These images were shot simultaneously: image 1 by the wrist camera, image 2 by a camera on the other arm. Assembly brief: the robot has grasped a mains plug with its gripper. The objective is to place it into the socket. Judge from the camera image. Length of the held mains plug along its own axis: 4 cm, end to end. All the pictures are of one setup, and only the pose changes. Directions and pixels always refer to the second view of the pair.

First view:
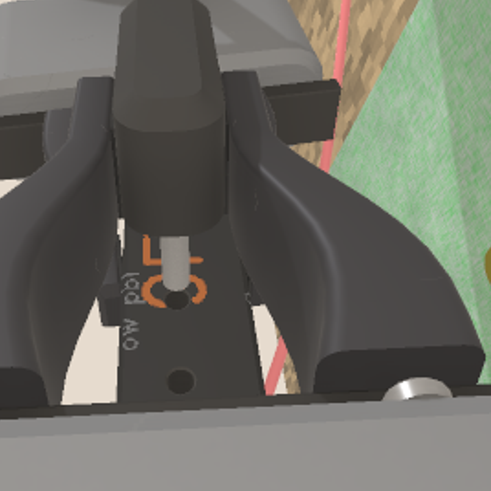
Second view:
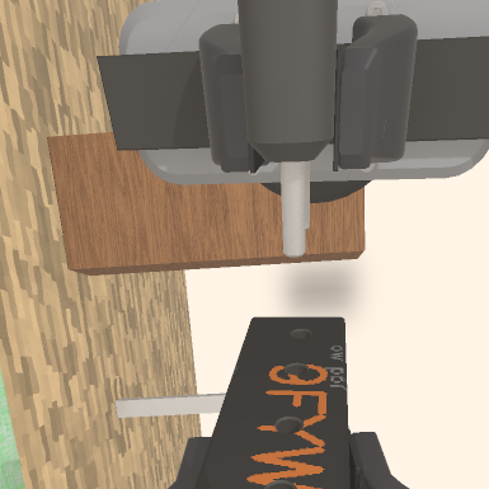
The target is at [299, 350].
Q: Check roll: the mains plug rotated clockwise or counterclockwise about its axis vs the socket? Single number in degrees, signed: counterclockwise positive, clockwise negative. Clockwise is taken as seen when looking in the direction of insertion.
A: 0

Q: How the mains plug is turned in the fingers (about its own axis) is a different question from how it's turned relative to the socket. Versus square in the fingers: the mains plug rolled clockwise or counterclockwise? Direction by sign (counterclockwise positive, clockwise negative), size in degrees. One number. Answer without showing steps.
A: 0

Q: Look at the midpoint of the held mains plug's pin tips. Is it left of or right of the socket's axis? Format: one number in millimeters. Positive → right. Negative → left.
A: 0.0

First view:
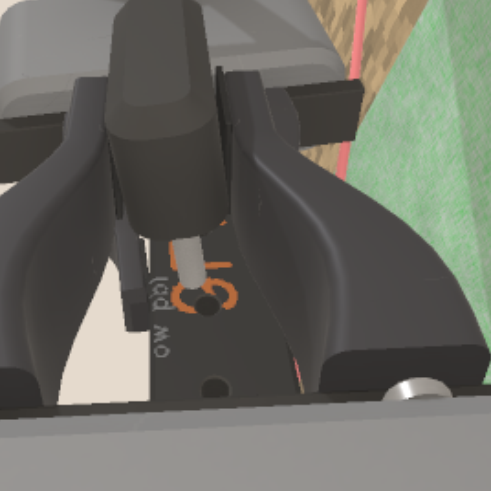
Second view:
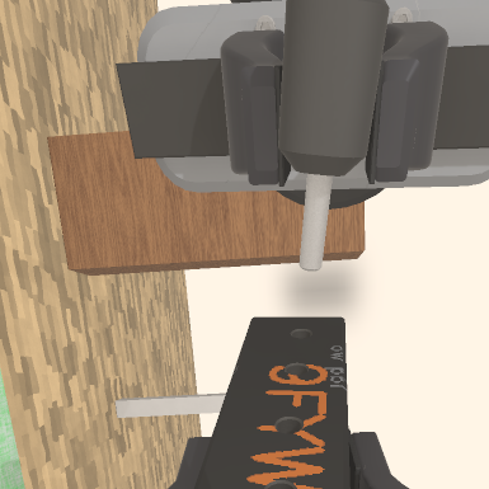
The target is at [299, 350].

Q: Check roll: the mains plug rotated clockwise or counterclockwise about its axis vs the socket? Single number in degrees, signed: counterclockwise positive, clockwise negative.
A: 0

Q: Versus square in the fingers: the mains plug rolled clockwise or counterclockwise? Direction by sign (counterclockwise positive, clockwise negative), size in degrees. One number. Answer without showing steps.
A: 0

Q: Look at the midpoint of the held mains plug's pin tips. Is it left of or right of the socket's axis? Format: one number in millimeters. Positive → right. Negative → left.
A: 3.1

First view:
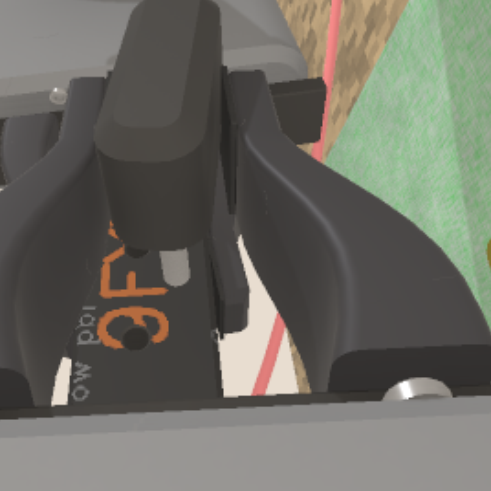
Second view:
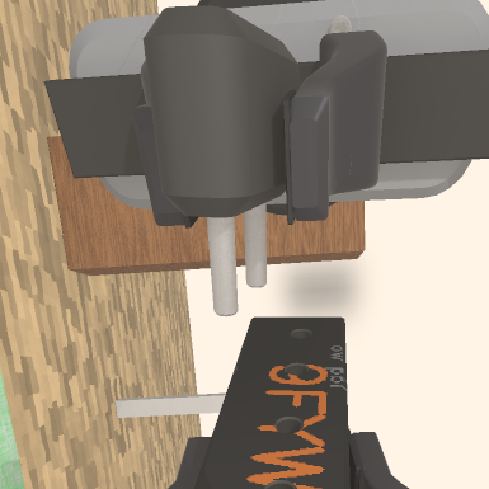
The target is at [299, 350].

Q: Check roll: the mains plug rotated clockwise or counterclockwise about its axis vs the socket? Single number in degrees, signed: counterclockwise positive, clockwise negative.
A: -9

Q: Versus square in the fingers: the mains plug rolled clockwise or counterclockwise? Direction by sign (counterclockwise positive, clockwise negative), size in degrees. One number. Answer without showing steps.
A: -9

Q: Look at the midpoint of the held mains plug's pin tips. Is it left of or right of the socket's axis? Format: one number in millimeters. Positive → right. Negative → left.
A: -11.9
